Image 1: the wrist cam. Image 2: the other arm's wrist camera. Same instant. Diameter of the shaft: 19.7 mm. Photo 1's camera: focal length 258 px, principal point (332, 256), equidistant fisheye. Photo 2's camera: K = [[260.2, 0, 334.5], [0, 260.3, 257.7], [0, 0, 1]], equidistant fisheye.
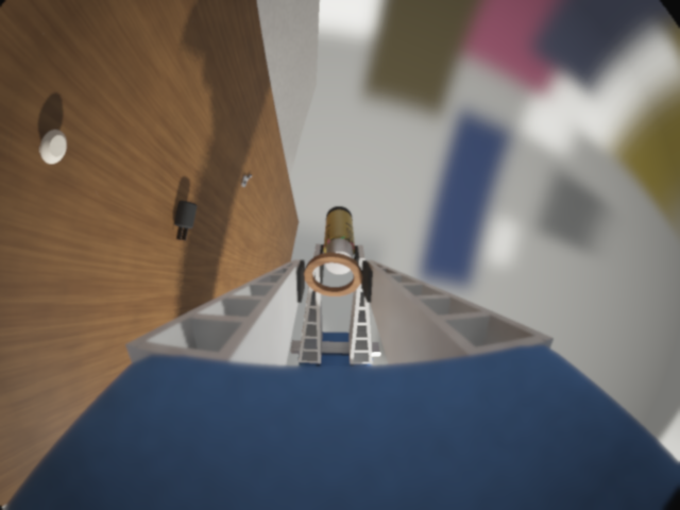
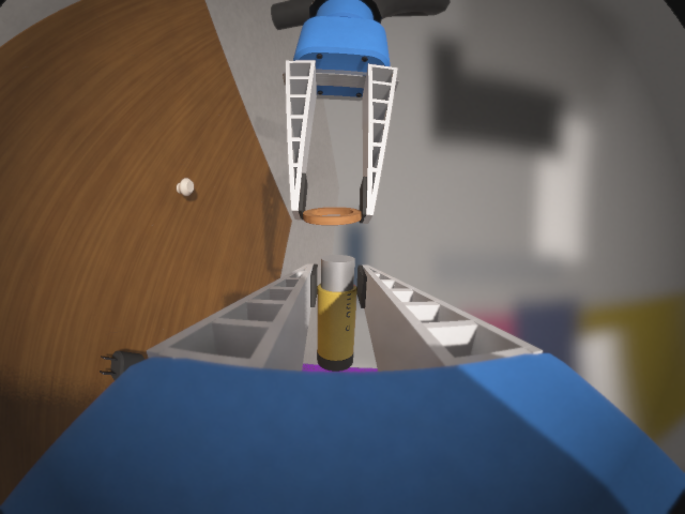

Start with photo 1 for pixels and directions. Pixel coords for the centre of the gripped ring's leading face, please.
(333, 273)
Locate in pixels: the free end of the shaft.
(339, 263)
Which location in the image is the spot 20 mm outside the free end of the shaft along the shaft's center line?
(339, 281)
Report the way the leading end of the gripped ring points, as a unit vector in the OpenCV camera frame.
[0.06, -0.67, 0.74]
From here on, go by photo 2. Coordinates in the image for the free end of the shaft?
(338, 258)
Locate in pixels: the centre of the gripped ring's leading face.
(332, 218)
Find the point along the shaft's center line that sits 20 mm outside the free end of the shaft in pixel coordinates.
(338, 224)
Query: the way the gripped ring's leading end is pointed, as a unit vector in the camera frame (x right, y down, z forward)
[0.02, 0.94, 0.35]
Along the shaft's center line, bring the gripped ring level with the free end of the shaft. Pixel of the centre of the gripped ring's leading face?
(331, 255)
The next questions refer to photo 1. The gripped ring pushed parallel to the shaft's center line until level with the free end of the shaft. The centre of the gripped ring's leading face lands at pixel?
(334, 252)
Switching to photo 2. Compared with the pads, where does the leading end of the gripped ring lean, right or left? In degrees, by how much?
Unclear from this view: somewhere between 3 degrees left and 32 degrees right. I'd look again from closer, or from another side.
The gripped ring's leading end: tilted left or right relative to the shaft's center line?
right
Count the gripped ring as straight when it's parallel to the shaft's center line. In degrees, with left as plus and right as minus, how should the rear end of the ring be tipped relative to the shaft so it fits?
-2°
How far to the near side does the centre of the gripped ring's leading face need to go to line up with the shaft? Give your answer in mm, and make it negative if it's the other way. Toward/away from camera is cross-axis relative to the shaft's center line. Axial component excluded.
9
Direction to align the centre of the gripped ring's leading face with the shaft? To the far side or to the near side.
near side
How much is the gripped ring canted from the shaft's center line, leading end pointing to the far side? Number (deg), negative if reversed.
8
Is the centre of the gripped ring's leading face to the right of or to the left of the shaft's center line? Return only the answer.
left
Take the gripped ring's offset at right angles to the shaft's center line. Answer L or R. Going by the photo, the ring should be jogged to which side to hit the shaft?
R
